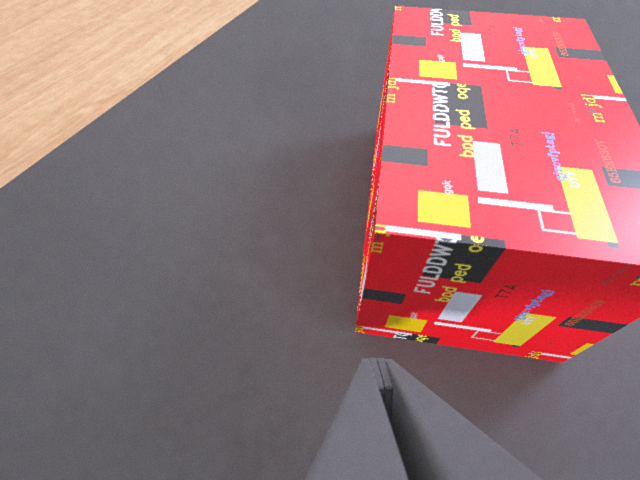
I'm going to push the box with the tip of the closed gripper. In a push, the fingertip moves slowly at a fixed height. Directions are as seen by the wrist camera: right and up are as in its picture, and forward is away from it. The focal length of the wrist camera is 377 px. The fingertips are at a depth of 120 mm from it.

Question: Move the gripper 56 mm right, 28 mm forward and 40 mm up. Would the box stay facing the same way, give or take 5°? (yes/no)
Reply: no
